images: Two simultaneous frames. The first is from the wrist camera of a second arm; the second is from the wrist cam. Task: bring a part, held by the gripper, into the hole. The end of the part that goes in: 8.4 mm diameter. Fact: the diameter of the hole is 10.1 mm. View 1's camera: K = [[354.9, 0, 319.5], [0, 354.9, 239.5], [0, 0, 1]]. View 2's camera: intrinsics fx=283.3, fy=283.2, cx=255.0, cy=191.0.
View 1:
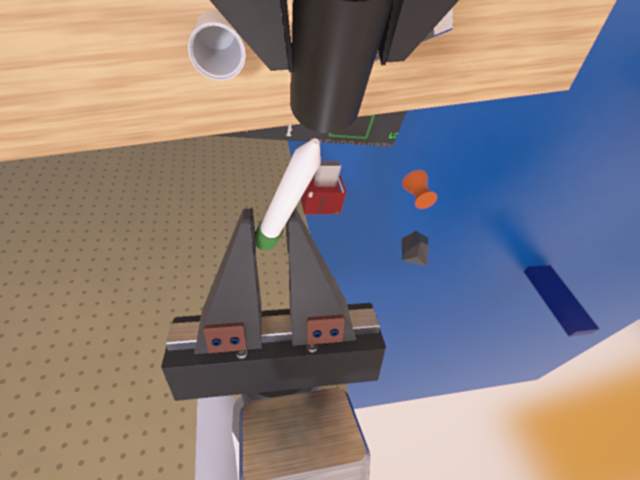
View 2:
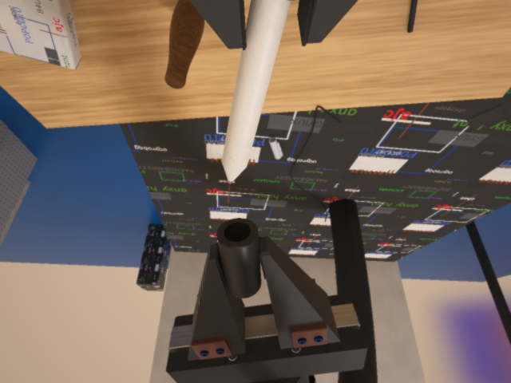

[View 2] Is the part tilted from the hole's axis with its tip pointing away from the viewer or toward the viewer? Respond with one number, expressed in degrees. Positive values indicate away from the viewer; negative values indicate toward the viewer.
8
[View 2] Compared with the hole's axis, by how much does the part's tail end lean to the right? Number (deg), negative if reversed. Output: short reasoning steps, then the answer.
Tip at [230, 179]
50 mm back along its center line: [267, 14]
If it were straight, that would be at [207, 4]
The difference has a component of 56.7 px to the right
At about 4.4 px/mm, that's 56.7 / 4.4 = 12.9 mm
Its tail end leans asin(12.9 / 50) = 15° that way, so its tip points to the left
Answer: 15
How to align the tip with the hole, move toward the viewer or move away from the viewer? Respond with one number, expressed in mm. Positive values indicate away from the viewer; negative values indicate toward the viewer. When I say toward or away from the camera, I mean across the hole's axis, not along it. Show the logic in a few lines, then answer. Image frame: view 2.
View 2: tip at [230, 179], hole at [237, 231]
View 1: tip at [316, 141], hole at [324, 104]
Let g be the gap along the axis, d the offset away from view 2's camera, and s the offset to the right in view 2
s ≈ 0.2 mm
In view 2 it looks 17.9 mm out along the axis: 0.69 g + 0.72 d = 17.9
In view 1 it looks 10.0 mm out along the axis: 0.65 g - 0.76 d + 0.1 s = 10.0
Solving: g = 20.9 mm, d = 4.8 mm
Answer: -4.8
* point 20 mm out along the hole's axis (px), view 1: [316, 154]
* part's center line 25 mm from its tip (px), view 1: [291, 189]
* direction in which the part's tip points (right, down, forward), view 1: [0.35, -0.43, -0.83]
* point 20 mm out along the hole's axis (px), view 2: [231, 189]
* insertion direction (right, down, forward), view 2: [0.05, 0.78, 0.62]
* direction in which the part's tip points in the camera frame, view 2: [-0.22, 0.70, 0.68]
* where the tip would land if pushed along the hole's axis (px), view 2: [236, 222]
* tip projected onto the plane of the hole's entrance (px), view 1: [324, 87]
